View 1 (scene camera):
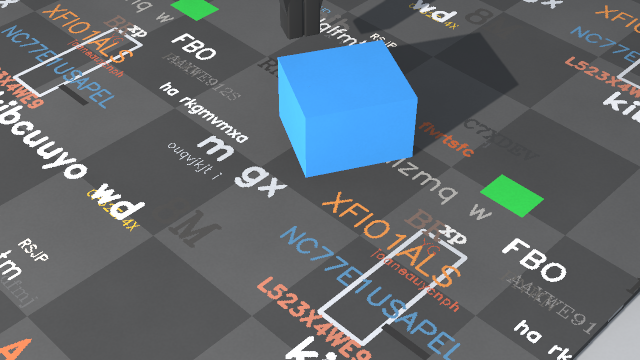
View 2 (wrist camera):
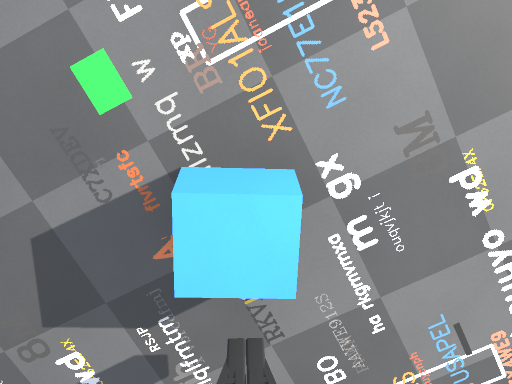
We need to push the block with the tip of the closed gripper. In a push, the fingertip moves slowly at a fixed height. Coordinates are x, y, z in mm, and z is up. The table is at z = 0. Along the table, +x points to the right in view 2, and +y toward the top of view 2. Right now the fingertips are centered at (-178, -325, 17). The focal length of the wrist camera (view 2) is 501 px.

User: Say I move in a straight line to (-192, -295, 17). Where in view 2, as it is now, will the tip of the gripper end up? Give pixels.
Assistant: (200, 273)

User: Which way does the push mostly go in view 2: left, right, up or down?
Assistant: up

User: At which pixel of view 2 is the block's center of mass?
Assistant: (236, 230)

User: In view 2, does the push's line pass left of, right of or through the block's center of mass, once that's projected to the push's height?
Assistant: Left of it

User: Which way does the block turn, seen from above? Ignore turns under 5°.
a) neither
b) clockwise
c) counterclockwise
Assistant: b

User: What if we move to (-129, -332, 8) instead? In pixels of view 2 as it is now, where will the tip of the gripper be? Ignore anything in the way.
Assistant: (382, 348)
